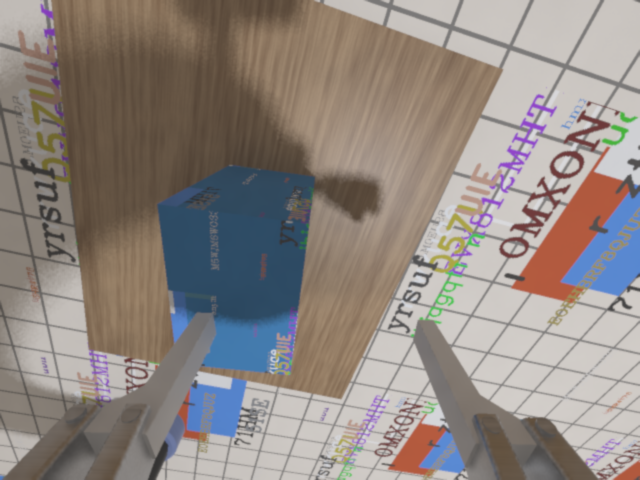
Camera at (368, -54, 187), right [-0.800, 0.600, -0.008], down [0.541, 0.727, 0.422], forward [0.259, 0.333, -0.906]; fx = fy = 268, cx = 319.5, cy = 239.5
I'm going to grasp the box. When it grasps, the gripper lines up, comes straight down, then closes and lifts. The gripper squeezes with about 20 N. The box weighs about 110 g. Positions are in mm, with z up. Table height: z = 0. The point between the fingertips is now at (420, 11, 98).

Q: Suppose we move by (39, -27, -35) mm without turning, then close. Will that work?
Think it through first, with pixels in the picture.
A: Open fingertips: (153, 280) and (310, 285)
Their height above the table: 63 mm
Way in: clear.
The fingers overlap it by 27 mm from their tips.
Width at the pads: 59 mm
Once gripped, the pads press on it about 5° from head-on.
Weight: about 110 g
Center of mass: (256, 256), 8 mm horizontally from the middle of where it's gripped
The pads can hold that.
Answer: Yes
